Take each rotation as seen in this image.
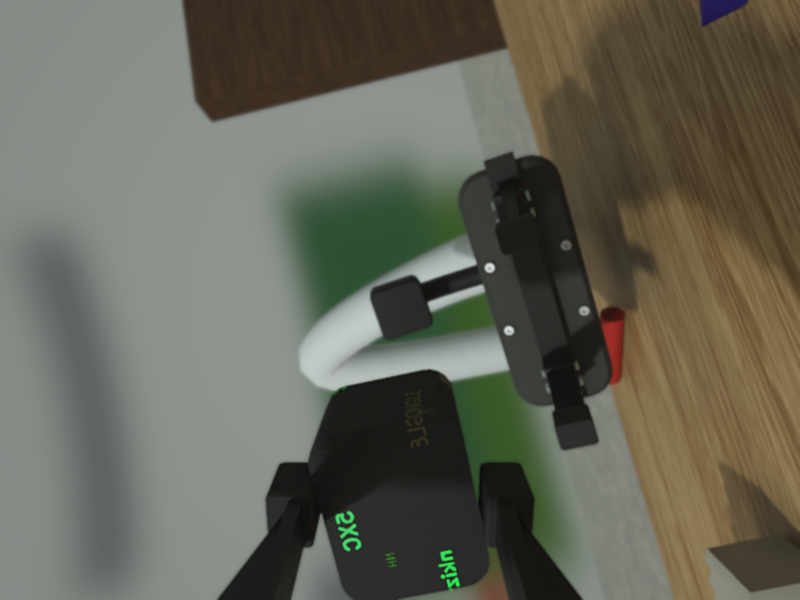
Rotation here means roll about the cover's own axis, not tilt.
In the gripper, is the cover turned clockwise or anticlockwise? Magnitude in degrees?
Anticlockwise, 13 degrees
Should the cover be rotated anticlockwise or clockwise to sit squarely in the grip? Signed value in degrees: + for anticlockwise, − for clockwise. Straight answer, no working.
-13
